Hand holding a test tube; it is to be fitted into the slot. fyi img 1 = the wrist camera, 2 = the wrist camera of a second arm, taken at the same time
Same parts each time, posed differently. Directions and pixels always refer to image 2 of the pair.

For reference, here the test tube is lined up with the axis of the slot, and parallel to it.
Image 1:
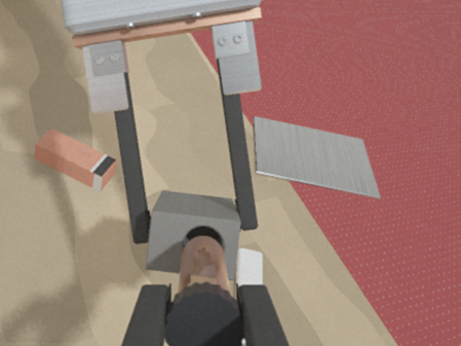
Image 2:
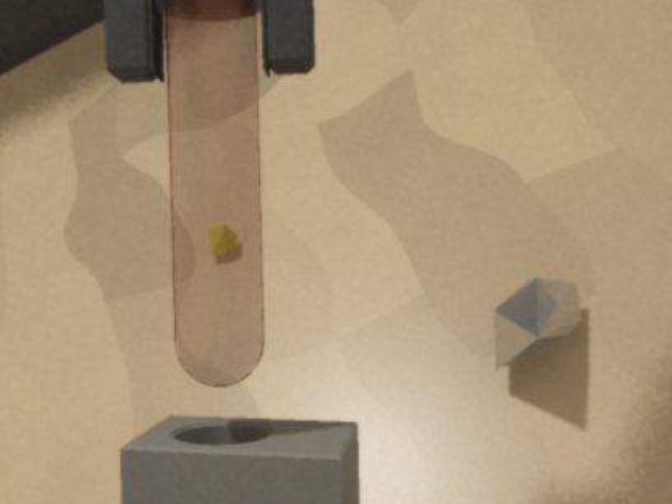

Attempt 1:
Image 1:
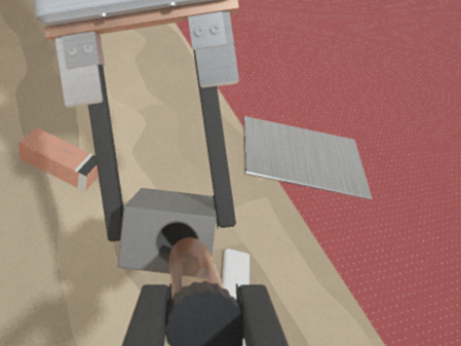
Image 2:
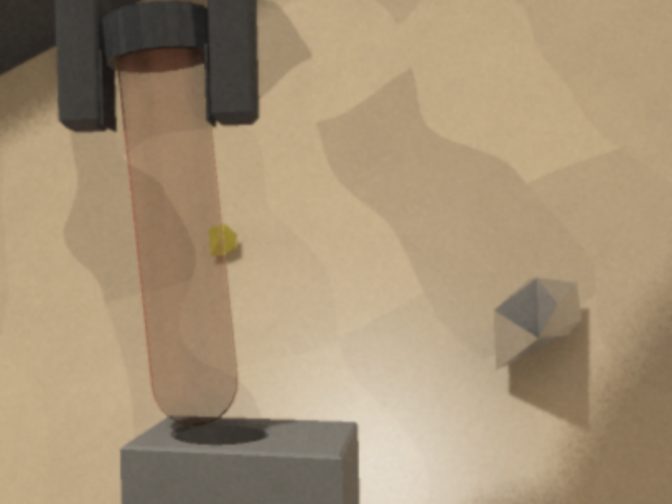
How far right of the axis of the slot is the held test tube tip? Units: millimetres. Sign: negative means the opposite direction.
-4.7

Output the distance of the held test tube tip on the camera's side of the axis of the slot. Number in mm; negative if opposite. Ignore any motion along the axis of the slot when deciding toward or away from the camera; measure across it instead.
-5.5

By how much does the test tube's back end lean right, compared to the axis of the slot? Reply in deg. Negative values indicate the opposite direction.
-4.5

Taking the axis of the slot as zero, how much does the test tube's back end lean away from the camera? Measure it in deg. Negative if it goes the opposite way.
0.5

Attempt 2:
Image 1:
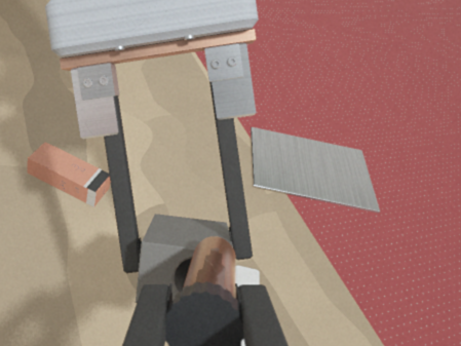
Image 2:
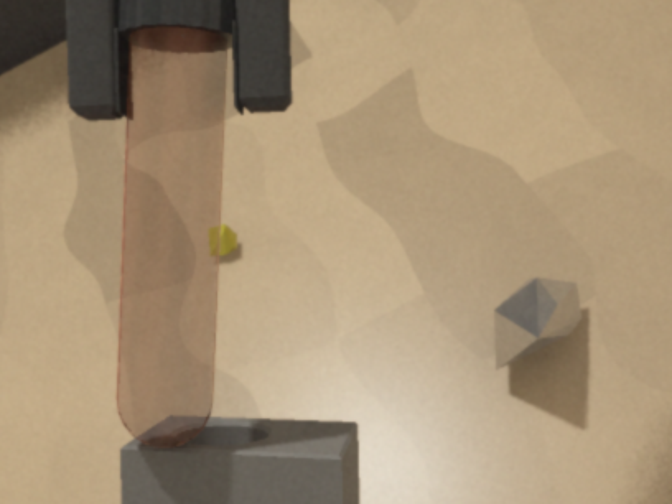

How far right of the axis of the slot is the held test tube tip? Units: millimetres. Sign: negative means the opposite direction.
-11.7

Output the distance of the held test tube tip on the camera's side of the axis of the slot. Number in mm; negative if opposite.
10.5

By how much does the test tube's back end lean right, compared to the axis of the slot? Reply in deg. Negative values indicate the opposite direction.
3.8

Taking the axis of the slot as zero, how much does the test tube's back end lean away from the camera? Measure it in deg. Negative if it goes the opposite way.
-0.9

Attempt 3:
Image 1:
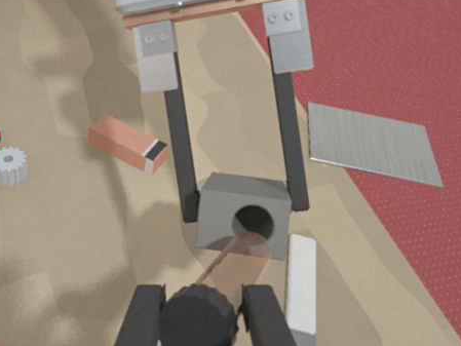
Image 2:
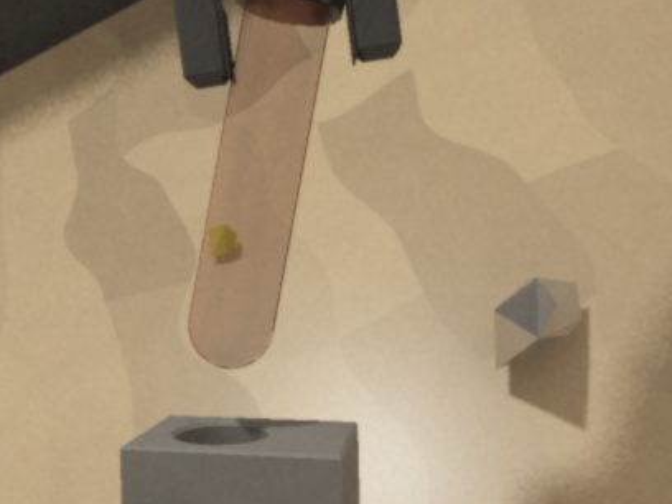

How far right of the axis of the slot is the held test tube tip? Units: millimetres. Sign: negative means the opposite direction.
0.7

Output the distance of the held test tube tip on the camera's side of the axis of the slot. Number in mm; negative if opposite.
-7.0

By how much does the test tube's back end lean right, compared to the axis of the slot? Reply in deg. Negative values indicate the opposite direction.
11.7

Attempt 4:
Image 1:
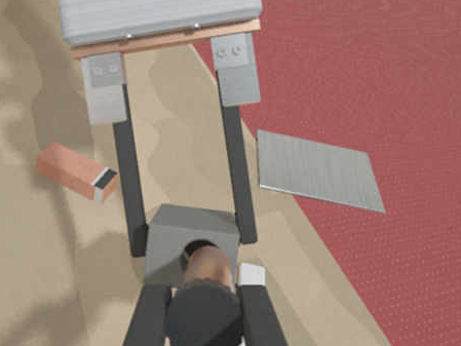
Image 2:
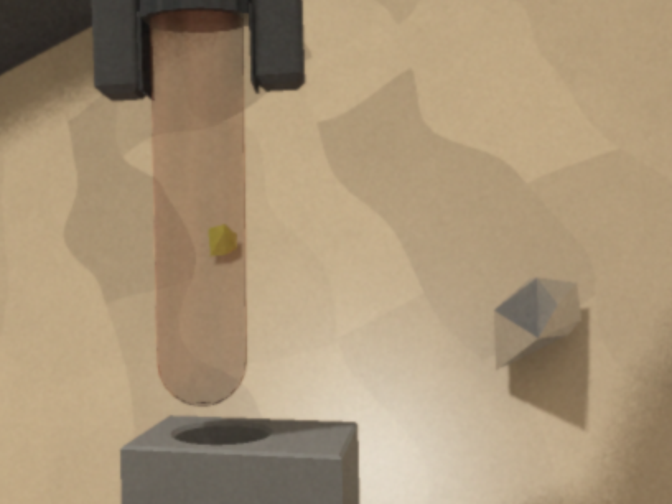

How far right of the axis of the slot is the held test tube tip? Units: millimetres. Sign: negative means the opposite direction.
-3.8

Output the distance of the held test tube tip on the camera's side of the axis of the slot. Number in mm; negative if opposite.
-0.3

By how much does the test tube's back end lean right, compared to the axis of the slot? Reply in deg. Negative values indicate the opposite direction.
0.7

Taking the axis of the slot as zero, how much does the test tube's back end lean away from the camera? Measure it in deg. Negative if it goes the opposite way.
-3.2
